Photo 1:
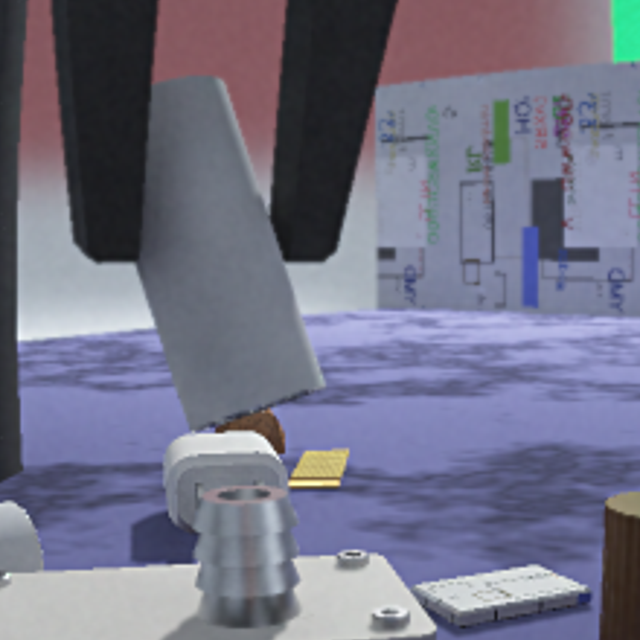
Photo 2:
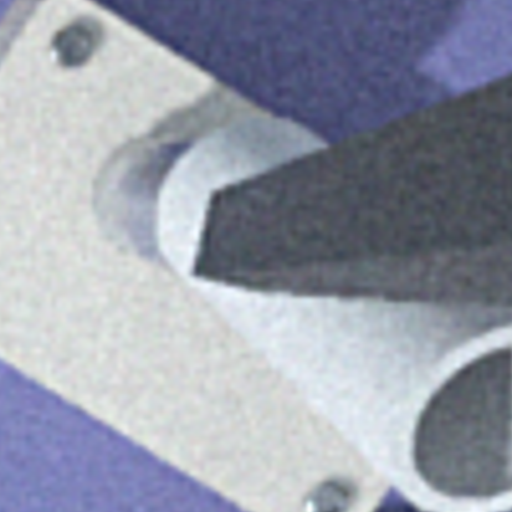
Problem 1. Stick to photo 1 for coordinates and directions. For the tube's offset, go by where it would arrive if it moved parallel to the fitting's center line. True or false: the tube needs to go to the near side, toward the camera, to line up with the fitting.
False
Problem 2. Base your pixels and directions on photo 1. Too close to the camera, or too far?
Too close.
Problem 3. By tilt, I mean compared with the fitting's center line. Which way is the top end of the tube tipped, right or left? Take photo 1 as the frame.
It's tipped left.
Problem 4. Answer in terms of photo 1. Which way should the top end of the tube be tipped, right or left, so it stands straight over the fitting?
It should be tipped right.
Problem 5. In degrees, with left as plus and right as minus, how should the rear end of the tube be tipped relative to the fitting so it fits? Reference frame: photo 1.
-17.0°
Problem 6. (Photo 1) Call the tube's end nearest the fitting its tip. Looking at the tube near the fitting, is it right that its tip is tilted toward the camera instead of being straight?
Yes
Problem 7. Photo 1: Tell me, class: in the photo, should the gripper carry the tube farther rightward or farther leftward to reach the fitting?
It should carry it farther leftward.
